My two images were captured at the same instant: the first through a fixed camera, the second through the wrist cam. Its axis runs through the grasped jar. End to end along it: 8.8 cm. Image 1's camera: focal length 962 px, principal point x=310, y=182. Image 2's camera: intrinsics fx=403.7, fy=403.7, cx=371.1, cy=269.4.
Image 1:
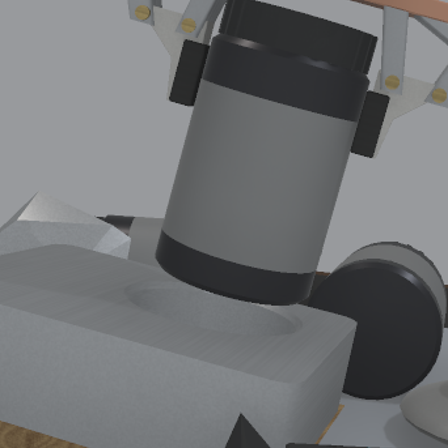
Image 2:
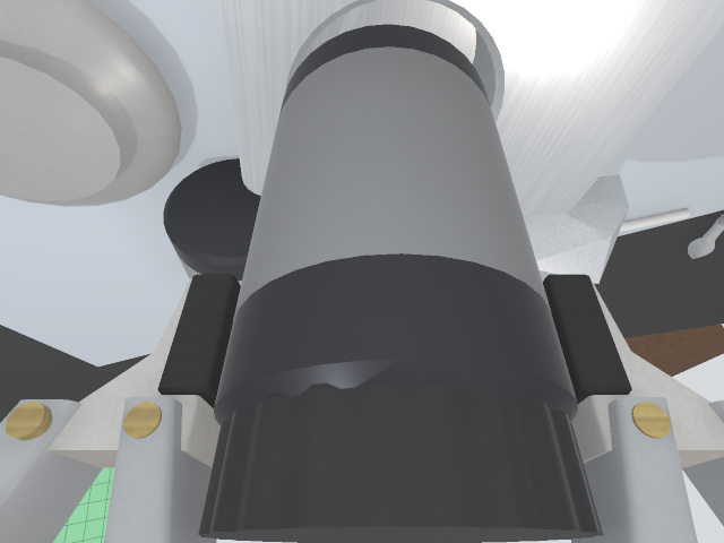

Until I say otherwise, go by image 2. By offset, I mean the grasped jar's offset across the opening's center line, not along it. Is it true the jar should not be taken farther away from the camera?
No
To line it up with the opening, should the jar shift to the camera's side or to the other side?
the other side
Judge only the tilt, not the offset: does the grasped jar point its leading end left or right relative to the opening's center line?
Right
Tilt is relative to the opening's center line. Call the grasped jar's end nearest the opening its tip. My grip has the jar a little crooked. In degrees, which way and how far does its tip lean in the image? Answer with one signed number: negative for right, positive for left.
-3°
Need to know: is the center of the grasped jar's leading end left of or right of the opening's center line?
Left
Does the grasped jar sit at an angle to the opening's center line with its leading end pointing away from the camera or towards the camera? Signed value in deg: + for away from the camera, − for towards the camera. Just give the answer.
2
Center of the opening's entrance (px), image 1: x=214, y=306
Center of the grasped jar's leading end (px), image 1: x=231, y=279
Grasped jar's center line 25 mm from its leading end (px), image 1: x=251, y=207
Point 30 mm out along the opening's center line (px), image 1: x=232, y=219
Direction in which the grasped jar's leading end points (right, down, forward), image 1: [-0.27, 0.96, 0.11]
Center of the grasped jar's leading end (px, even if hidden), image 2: x=384, y=128
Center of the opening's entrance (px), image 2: x=394, y=112
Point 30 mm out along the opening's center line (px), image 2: x=406, y=189
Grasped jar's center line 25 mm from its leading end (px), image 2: x=386, y=197
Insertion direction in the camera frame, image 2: [-0.06, -0.83, 0.56]
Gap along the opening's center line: 1.08 cm
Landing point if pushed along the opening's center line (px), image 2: x=381, y=103
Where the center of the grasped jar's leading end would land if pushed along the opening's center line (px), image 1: x=224, y=311
